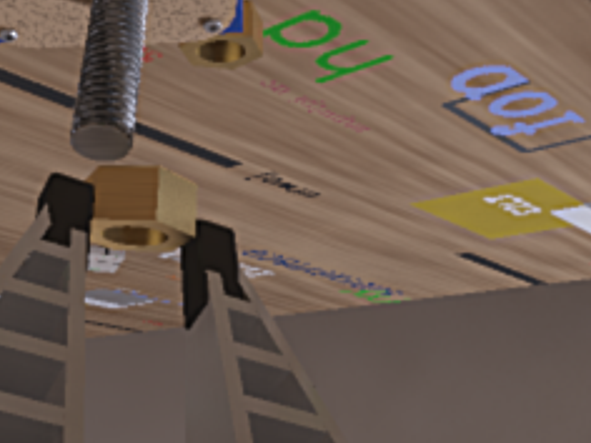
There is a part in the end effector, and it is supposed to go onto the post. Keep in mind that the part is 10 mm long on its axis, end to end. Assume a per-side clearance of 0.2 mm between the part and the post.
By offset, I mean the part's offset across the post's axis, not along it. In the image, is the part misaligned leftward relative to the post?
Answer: No
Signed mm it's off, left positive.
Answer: -8 mm
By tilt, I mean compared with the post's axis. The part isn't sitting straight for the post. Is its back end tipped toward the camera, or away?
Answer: Away
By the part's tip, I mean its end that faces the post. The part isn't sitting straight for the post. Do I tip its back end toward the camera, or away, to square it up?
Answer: Toward
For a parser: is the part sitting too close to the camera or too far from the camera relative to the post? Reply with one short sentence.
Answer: It is too far from the camera.
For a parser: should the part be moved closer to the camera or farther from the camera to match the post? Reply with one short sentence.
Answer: It should be moved closer to the camera.
